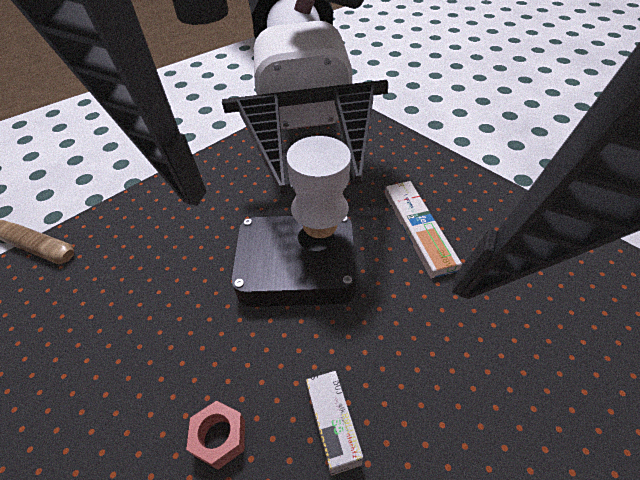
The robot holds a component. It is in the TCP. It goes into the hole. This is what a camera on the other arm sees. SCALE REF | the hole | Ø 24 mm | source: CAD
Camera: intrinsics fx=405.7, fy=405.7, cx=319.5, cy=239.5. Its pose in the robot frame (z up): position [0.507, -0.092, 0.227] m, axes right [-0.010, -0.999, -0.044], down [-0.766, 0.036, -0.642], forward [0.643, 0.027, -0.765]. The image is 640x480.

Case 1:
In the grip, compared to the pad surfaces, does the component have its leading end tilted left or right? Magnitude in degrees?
2.8° left
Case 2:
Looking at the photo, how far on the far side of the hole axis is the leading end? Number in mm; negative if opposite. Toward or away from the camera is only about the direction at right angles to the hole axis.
-0.8
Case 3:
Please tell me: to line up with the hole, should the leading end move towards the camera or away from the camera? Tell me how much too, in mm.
0.8 mm away
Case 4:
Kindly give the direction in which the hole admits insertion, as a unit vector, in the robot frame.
[0.00, 0.00, -1.00]
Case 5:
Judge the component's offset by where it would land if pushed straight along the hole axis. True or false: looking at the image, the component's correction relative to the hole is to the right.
False
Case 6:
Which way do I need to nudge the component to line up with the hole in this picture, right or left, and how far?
Left, 3.3 mm
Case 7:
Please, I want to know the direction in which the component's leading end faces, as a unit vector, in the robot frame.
[0.00, 0.03, -1.00]
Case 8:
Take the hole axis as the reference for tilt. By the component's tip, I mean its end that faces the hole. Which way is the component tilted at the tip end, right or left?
Left
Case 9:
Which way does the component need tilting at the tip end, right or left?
Right
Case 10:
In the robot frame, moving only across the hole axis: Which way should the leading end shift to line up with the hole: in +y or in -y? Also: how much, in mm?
3.4 mm +y
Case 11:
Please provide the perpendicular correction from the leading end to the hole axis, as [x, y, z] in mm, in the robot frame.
[0.7, 3.4, 0.0]
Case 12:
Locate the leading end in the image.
[320, 225]
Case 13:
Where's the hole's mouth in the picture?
[315, 236]
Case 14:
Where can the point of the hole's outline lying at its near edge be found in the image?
[316, 250]
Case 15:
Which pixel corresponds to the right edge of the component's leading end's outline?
[336, 224]
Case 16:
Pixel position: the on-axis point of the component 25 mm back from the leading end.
[319, 198]
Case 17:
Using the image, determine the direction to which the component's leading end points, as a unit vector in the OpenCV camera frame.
[0.01, 0.64, 0.76]
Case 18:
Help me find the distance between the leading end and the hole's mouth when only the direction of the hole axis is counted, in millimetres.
11.8
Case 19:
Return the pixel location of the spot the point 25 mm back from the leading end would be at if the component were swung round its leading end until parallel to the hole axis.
[318, 198]
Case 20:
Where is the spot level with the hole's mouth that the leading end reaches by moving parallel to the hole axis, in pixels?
[320, 237]
